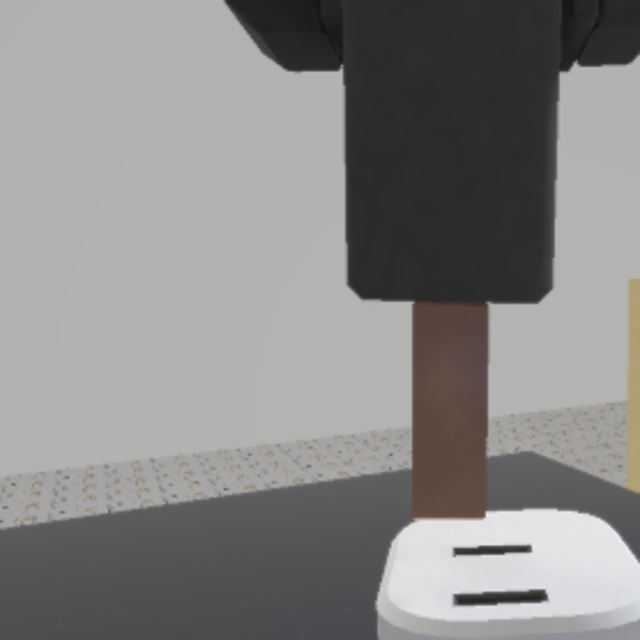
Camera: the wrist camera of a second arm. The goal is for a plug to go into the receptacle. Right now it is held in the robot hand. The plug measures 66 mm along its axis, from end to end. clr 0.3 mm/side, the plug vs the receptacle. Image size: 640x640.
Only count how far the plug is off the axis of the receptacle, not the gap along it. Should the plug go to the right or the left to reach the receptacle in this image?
The right
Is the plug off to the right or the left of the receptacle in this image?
The left
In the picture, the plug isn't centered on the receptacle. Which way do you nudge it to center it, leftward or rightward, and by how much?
Rightward, 4 mm
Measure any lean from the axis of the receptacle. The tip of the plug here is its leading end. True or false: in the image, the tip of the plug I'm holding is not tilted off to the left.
False
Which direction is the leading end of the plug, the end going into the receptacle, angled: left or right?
left
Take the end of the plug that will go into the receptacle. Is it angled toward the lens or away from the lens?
Away from the lens
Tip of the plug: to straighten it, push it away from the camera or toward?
Toward
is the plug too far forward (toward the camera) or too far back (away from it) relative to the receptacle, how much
too far back, 5 mm
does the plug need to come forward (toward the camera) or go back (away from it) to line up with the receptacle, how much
forward, 5 mm
